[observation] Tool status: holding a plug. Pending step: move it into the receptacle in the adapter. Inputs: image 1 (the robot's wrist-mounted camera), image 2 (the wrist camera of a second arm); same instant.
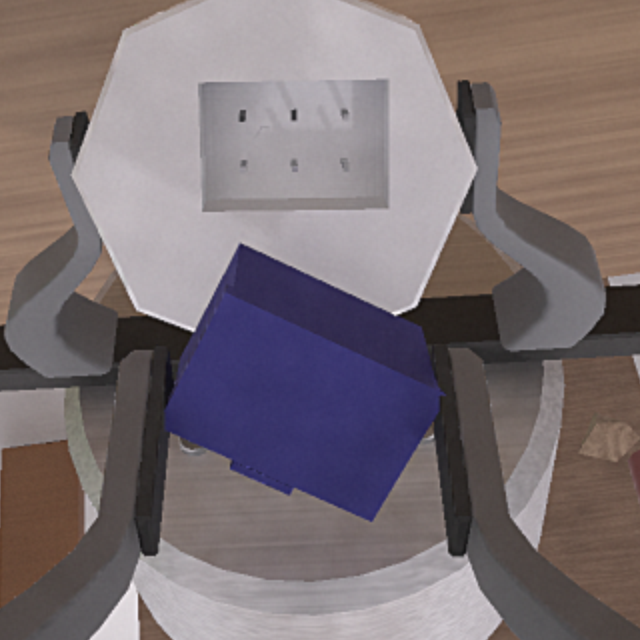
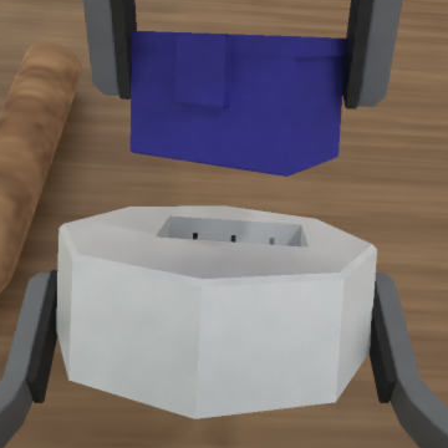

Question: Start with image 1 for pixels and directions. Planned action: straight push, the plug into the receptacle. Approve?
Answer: No. Swing the plug's back end 4.2° nearer to the camera, pivoting on its leading end. Roll it 27.2° anticlockwise, as seen from its back end. Move the plug 18.3 mm nearer to the camera. Then slide it straight in.
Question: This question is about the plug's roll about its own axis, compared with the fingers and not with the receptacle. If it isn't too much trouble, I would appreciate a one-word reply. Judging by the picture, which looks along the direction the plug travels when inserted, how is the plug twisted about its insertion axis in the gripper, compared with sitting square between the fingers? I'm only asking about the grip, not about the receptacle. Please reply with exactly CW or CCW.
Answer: CW
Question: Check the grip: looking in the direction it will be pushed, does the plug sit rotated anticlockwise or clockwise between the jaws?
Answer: It sits rotated clockwise between the jaws.
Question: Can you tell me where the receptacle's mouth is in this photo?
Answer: (294, 146)
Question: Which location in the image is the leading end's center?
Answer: (300, 341)
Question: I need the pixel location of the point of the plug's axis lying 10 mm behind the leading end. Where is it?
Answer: (300, 386)
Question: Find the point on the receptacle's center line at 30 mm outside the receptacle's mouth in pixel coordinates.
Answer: (297, 212)
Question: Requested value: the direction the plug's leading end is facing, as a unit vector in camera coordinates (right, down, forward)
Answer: [0.03, -0.27, 0.96]
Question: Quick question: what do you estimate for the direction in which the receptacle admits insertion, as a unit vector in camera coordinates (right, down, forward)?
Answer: [0.02, -0.20, 0.98]
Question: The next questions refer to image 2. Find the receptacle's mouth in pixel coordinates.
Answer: (233, 230)
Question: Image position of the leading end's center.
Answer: (235, 155)
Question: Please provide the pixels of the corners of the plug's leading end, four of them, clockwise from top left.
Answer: (130, 153), (195, 139), (338, 158), (288, 177)
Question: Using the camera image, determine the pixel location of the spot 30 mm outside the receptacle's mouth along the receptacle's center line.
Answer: (244, 30)
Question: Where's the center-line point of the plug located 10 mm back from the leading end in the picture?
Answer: (238, 73)
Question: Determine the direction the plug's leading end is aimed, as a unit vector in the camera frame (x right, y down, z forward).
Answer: [-0.04, 0.99, 0.15]
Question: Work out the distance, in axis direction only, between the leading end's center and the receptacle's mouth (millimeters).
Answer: 13.3
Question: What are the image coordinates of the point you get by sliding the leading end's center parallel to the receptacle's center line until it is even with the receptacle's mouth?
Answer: (229, 262)
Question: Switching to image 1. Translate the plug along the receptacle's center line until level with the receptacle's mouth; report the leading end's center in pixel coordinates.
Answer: (298, 299)
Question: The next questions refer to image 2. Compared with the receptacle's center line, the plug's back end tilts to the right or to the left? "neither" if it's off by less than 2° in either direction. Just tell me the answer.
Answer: neither
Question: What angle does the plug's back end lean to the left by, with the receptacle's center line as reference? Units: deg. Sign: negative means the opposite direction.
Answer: 0.7
